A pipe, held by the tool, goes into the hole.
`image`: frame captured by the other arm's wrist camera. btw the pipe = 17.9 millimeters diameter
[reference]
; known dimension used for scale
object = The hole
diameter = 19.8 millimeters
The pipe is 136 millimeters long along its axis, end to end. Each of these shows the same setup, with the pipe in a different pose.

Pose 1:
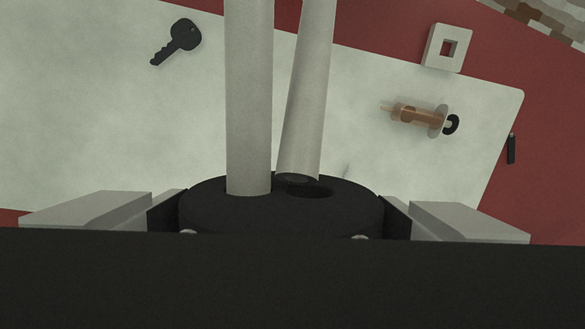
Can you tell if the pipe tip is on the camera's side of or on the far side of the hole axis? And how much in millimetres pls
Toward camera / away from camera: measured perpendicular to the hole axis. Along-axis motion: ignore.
0 mm

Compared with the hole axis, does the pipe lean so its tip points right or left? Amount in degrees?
4° left

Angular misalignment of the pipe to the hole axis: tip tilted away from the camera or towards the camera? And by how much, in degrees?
29° towards

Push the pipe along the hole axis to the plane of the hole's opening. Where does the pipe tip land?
x=295, y=189

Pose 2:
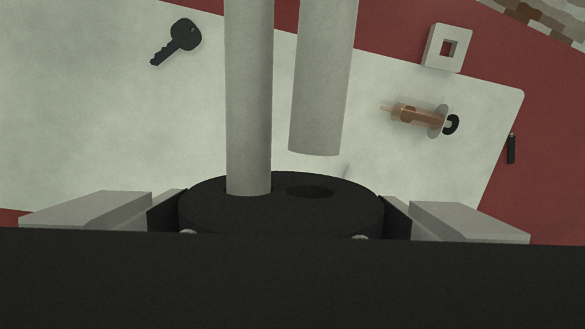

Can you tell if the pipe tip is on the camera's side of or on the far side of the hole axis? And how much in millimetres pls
13 mm to the camera's side

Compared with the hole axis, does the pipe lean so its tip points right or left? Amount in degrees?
3° left

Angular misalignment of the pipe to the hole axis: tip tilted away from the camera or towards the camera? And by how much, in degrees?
1° away

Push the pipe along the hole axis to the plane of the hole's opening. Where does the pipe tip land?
x=310, y=200

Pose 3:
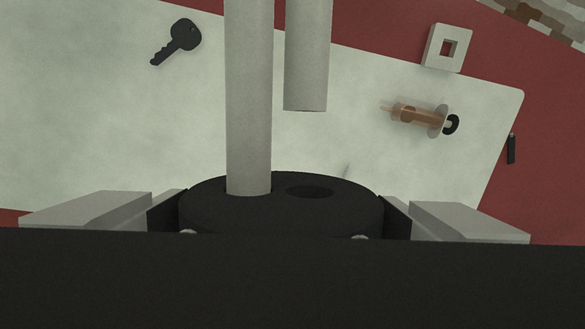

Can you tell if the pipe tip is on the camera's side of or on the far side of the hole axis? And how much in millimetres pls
5 mm to the far side

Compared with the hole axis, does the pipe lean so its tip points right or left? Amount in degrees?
0°

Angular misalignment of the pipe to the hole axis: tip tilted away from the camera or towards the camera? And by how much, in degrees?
0°

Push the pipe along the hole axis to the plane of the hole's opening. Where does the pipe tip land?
x=301, y=186

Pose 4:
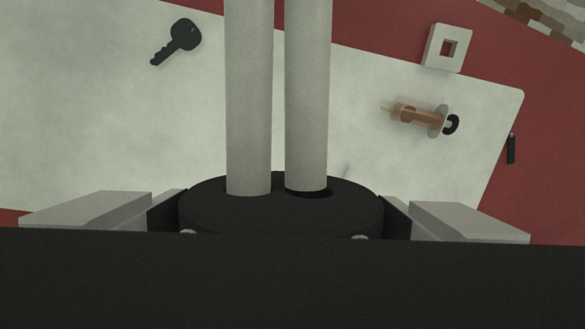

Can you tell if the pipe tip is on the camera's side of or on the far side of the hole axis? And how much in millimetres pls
4 mm to the far side

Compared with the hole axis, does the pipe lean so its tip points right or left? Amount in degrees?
2° right

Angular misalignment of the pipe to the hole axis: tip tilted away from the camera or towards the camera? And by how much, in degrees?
1° away

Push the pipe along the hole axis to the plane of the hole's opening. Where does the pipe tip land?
x=305, y=187

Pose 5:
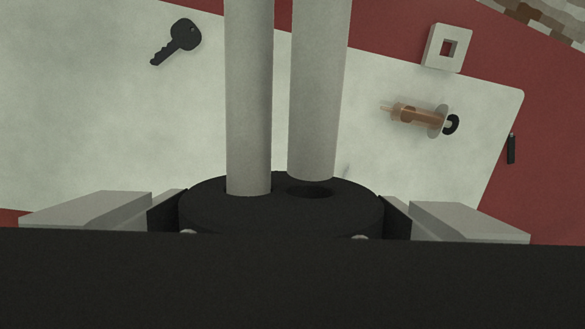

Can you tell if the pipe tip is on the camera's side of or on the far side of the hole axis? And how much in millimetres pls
6 mm to the camera's side

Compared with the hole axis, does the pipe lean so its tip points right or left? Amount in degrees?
1° left

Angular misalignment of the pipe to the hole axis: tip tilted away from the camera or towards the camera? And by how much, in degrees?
9° away

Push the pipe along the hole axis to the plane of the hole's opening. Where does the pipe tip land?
x=309, y=194

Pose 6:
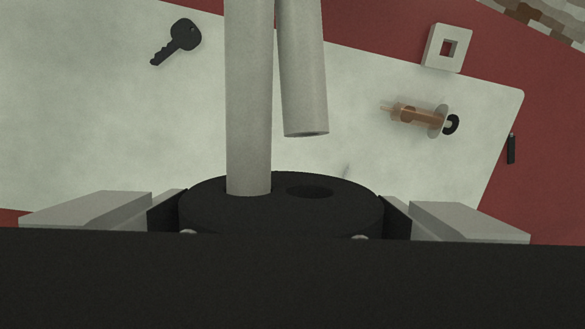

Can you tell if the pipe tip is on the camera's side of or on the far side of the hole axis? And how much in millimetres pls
1 mm to the camera's side

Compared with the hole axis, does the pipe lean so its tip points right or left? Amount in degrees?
7° right

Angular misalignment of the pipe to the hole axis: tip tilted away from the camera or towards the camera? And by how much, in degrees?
10° towards

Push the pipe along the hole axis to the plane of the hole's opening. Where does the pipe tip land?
x=304, y=190

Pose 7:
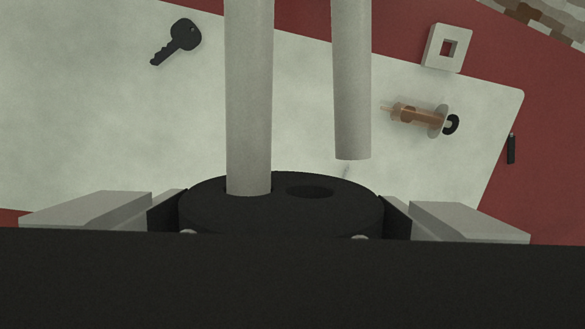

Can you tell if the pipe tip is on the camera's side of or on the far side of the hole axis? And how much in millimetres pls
30 mm to the far side

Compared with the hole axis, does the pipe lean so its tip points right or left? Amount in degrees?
5° right

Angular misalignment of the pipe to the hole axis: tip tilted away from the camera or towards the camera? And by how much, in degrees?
1° away

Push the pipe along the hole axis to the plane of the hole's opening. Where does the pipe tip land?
x=351, y=177

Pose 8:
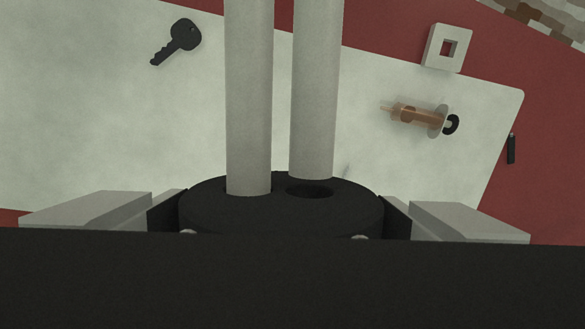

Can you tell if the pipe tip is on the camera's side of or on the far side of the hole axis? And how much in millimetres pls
0 mm

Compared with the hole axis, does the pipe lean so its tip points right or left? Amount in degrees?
0°

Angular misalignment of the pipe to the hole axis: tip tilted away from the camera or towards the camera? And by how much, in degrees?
0°

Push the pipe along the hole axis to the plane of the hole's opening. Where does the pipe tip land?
x=309, y=190
